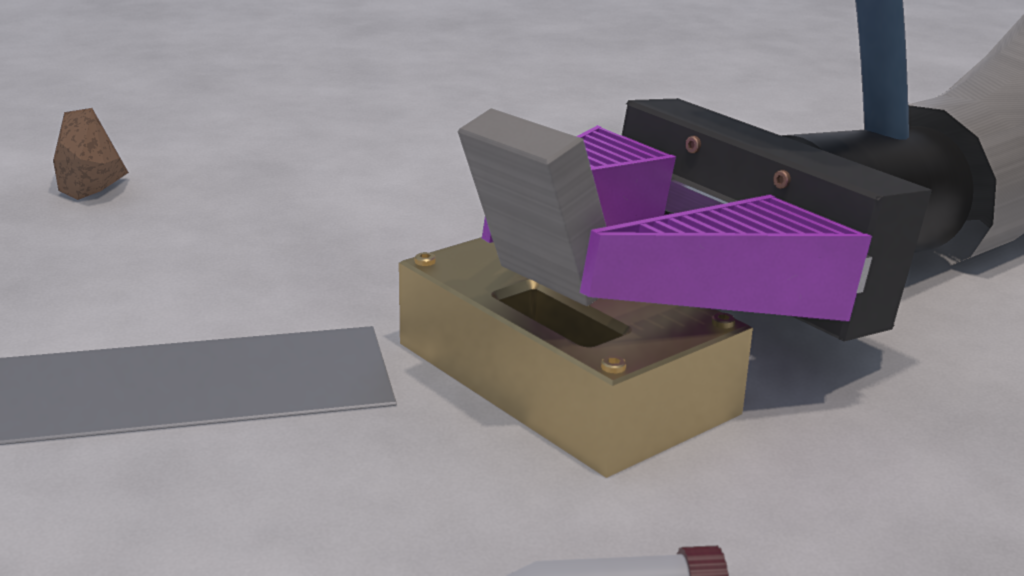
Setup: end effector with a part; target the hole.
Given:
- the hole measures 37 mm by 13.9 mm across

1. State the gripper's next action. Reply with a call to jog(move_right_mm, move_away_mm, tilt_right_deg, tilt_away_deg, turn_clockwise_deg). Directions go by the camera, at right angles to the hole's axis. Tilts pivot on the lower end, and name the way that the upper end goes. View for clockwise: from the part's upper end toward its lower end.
jog(0.4, -0.4, 16, 11, 0)
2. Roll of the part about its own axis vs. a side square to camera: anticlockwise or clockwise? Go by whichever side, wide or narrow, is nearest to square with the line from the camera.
Anticlockwise
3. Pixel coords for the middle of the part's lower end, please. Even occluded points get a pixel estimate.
(559, 275)
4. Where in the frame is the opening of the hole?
(559, 311)
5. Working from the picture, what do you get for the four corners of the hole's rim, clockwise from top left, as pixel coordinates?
(496, 294), (534, 281), (626, 329), (587, 344)
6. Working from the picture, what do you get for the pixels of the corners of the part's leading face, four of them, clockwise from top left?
(504, 267), (533, 246), (618, 283), (588, 306)
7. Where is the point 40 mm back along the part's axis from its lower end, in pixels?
(521, 146)
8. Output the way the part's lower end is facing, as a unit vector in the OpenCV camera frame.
[0.26, 0.79, 0.56]
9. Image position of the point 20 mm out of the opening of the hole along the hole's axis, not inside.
(562, 242)
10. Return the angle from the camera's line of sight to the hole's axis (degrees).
63.6°
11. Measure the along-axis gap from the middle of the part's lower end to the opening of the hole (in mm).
10.5 mm
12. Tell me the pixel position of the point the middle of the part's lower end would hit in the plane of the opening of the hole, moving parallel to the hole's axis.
(558, 310)
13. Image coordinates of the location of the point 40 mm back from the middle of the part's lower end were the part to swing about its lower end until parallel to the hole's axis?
(566, 130)
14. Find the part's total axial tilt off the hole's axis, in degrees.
19.1°
